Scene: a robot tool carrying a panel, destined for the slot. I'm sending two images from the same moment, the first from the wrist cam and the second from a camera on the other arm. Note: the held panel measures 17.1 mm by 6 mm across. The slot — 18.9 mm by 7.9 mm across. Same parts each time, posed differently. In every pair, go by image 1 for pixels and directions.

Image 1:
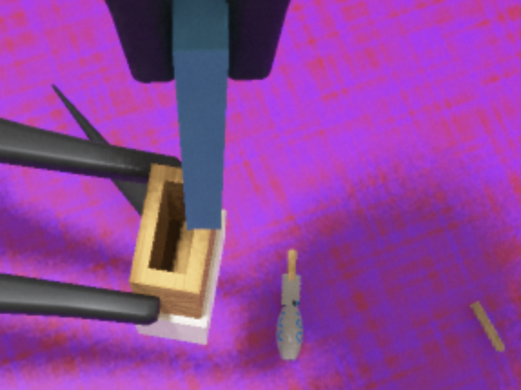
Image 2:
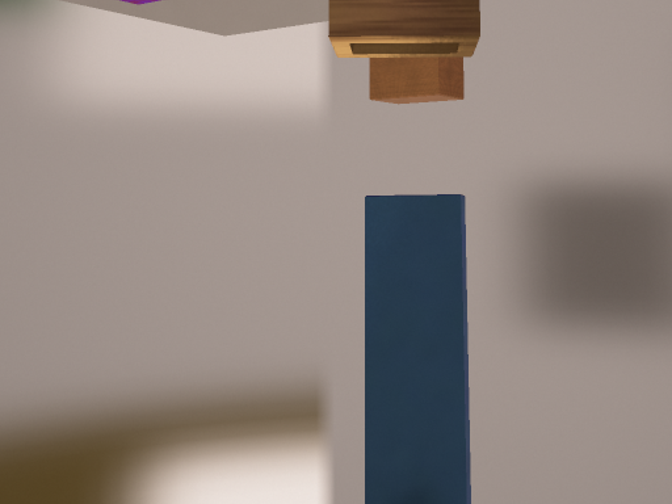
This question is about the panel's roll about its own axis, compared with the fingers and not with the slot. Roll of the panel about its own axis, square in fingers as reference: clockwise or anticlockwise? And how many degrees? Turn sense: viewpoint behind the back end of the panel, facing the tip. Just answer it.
0°
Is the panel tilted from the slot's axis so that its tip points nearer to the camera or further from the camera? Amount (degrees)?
0°
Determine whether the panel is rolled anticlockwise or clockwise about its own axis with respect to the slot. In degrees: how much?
anticlockwise, 11°
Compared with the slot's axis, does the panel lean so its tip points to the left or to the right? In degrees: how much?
0°
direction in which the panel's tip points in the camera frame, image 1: [-0.01, 0.25, 0.97]

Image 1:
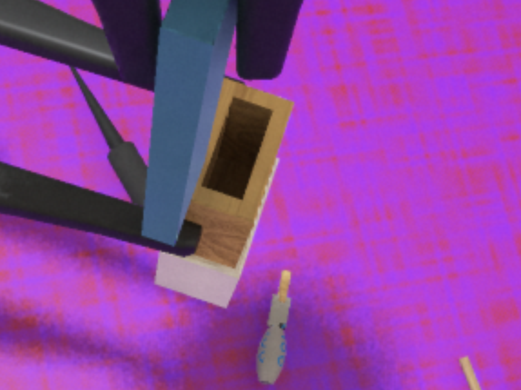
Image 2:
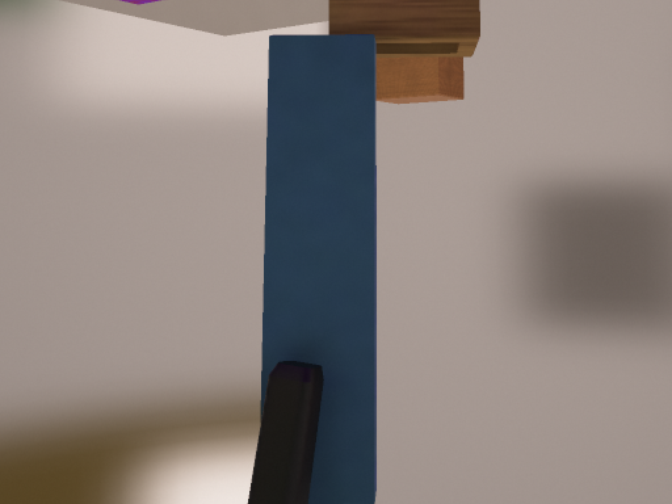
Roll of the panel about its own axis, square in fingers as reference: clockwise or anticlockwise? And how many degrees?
clockwise, 20°
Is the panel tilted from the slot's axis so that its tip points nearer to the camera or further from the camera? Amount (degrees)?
0°
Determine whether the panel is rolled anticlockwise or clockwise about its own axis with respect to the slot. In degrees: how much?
0°
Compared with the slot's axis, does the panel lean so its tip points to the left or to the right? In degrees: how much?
0°
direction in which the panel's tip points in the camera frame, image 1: [-0.10, 0.30, 0.95]
